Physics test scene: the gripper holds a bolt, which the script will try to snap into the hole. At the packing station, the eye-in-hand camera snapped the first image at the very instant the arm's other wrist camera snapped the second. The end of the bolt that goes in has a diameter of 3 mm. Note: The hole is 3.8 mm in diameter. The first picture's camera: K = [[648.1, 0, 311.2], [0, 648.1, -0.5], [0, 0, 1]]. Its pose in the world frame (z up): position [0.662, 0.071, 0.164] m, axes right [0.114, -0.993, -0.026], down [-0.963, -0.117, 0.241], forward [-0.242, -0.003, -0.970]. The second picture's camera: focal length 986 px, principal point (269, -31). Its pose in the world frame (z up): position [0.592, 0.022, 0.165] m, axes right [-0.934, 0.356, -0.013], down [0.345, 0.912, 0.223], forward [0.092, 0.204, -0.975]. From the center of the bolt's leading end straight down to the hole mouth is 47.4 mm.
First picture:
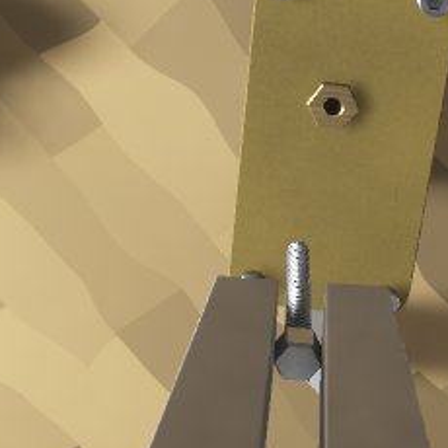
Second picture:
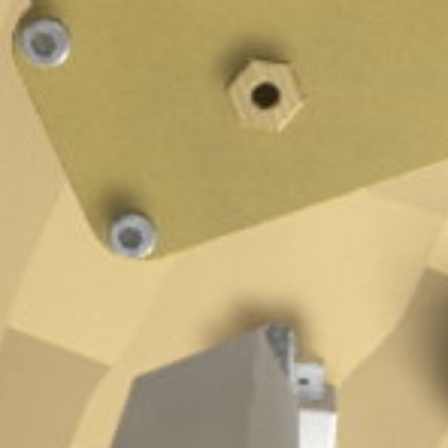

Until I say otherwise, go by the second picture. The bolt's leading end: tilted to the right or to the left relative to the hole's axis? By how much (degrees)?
Hard to tell from this view: somewhere between 30° left and 10° right. A closer look or another angle would help.
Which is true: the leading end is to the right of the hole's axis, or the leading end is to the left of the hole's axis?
Right
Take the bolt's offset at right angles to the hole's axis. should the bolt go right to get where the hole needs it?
no
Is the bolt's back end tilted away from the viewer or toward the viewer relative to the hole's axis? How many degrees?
Unclear from this view: somewhere between 38° toward and 2° away. A closer look or another angle would help.
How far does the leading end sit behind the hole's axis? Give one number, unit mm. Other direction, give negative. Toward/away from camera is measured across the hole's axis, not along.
+4.4
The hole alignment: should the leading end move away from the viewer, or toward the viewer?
Toward
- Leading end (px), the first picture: (298, 250)
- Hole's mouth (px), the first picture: (332, 107)
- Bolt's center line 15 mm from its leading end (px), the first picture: (298, 335)
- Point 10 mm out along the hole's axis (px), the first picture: (333, 128)
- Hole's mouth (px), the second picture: (264, 96)
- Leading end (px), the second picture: (277, 337)
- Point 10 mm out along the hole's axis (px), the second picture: (263, 125)
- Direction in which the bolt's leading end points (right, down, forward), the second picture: [0.03, -0.18, 0.98]
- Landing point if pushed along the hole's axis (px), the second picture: (279, 127)
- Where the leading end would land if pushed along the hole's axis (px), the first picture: (308, 105)
